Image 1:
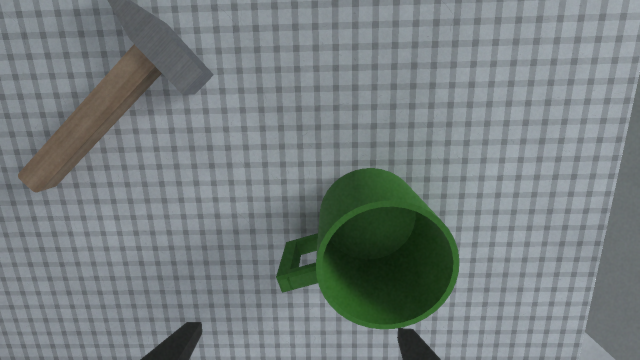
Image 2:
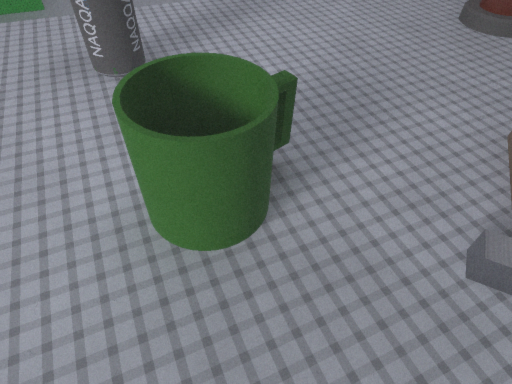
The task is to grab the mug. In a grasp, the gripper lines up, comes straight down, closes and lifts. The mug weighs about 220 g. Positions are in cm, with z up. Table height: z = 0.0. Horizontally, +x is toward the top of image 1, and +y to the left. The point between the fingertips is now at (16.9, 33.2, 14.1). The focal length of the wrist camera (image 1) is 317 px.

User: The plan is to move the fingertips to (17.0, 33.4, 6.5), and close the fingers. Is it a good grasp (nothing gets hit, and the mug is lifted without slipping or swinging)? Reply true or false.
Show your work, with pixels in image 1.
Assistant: Open fingertips: (243, 245) and (369, 248)
Their height above the table: 6.5 cm
Way in: clear.
The fingers overlap it by 2.0 cm from their tips.
Width at the pads: 0.5 cm
Once gripped, the pads press on it head-on.
Weight: about 220 g
Center of mass: (367, 235), 3.4 cm horizontally from the middle of where it's gripped
The pads can hold that.
Answer: true

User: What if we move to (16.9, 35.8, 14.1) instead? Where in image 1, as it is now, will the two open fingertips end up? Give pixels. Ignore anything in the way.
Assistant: (138, 326) and (332, 331)
